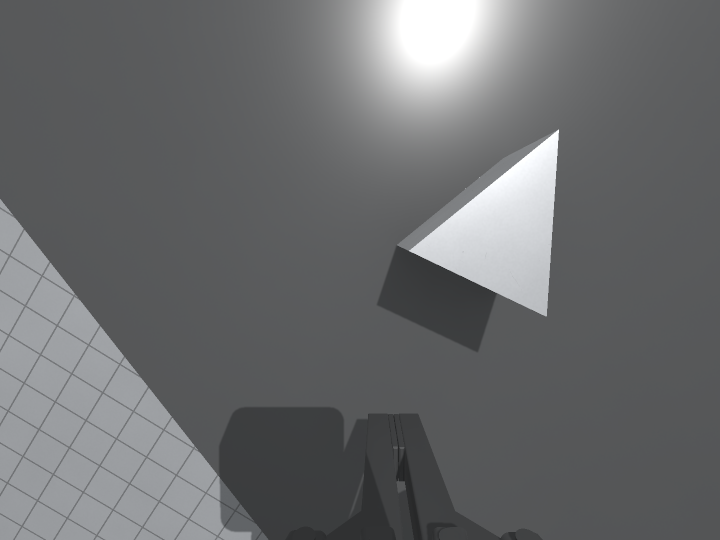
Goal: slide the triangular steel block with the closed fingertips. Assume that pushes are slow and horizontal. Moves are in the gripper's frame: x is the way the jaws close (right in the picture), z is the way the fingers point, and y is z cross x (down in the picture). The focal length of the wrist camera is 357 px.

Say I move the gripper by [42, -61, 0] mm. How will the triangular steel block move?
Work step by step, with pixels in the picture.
The push goes from [393, 428] to [524, 253].
In the picture, it goes mostly up.
The center of mass is at [481, 233].
The push's line passes right of the center of mass.
Pushing up, right of the center of mass, turns it counterclockwise.
Answer: It slides, and turns counterclockwise by about 40° (seen from above).

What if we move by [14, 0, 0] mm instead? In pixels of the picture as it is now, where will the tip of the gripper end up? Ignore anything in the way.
[433, 428]

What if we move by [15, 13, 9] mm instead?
[430, 449]

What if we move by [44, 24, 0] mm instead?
[516, 492]
